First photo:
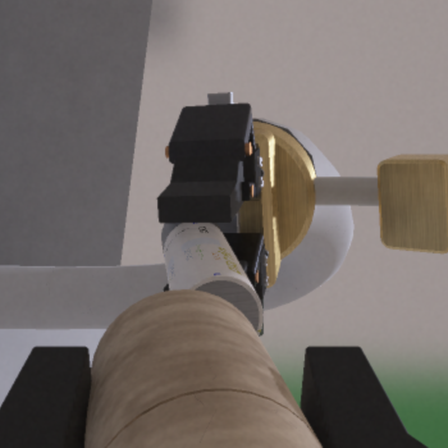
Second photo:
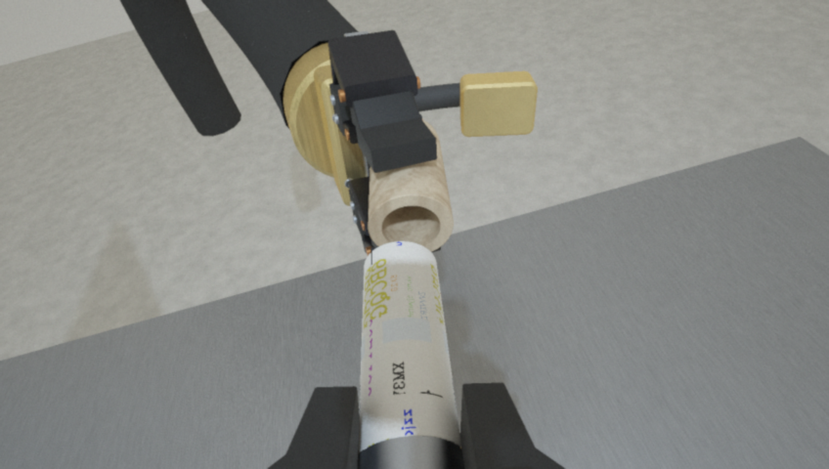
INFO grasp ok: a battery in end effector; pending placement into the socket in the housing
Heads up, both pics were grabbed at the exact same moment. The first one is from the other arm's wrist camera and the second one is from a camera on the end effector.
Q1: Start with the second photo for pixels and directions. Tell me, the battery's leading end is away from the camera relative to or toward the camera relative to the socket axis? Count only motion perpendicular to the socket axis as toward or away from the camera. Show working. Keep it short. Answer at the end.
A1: The second photo: leading end at (400, 266), socket at (411, 227)
The first photo: leading end at (219, 319), socket at (178, 373)
Let g be the gap along the axis, d the offset away from the second photo's camera, and s the offset to the right in the second photo
s ≈ -4.1 mm
In the second photo it looks 11.1 mm out along the axis: 0.69 g + 0.72 d + 0.01 s = 11.1
In the first photo it looks 12.0 mm across the axis (right is positive): -0.99 d + 0.17 s = 12.0
Solving: g = 29.5 mm, d = -12.8 mm
=> Toward

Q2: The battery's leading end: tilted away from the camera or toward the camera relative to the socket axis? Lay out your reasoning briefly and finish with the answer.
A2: Leading end at (400, 266)
50 mm back along its center line: (409, 444)
If it were straight, that would be at (407, 448)
The difference has a component of 3.2 px toward the camera
At about 1.76 px/mm, that's 3.2 / 1.76 = 1.8 mm
Its rear end leans asin(1.8 / 50) = 2° that way, so its leading end points away from the camera
=> Away

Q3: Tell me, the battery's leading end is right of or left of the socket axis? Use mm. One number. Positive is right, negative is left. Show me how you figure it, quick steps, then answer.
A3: Leading end at (400, 266), socket at (411, 227)
Gap along the axis ≈ 29.6 mm
Pushed straight in, it lands at (397, 201)
Its miss has a component of 11.7 px left
Scale that way ≈ 2.85 px/mm
Offset = 11.7 / 2.85 = 4.1 mm
=> -4.1

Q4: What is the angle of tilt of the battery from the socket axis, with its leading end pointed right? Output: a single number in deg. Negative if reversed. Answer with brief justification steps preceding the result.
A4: Leading end at (400, 266)
50 mm back along its center line: (409, 444)
If it were straight, that would be at (407, 448)
The difference has a component of 2.5 px right
At about 4.86 px/mm, that's 2.5 / 4.86 = 0.5 mm
Its rear end leans asin(0.5 / 50) = 1° that way, so its leading end points left
=> -1
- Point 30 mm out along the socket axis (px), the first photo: (164, 307)
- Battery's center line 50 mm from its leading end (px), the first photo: (196, 253)
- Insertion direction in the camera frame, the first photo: [0.15, 0.10, -0.98]
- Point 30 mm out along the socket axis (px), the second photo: (415, 294)
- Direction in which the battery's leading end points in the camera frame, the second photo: [-0.06, -0.67, 0.74]
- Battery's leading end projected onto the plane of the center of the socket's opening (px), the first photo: (250, 386)
